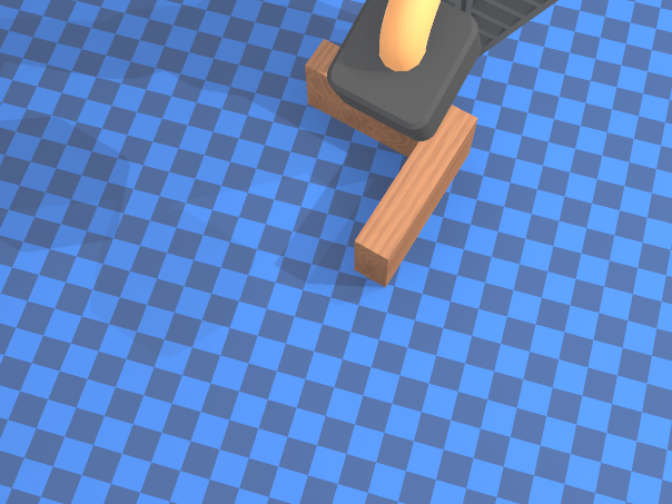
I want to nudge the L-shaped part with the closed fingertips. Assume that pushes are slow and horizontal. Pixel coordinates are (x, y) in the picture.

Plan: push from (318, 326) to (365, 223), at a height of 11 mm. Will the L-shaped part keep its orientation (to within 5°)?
Yes.
